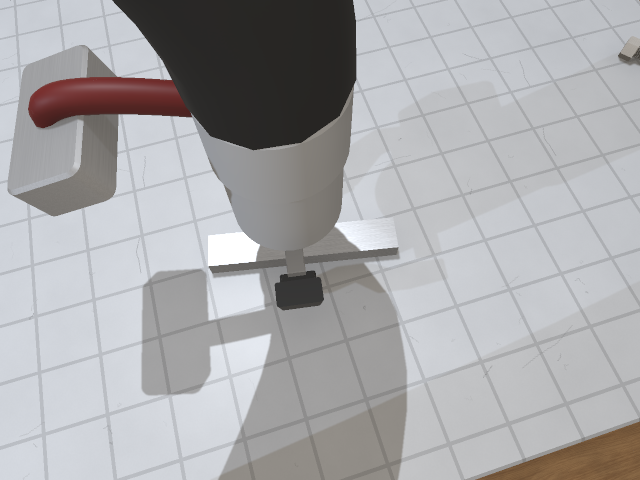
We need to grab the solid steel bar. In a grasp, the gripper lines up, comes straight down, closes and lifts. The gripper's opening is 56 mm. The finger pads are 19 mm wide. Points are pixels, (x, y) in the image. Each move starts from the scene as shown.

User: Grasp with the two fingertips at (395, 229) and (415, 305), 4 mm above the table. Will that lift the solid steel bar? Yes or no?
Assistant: No

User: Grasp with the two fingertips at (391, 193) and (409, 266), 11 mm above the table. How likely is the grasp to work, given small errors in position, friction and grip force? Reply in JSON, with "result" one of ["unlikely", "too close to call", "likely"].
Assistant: {"result": "too close to call"}

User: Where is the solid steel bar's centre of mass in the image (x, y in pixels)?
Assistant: (302, 245)

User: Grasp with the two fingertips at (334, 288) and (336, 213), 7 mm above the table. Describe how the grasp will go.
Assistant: It's held firmly, and lifts cleanly.

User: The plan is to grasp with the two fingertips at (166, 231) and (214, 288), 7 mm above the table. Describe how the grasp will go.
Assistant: A finger catches its edge, and pushes it aside.
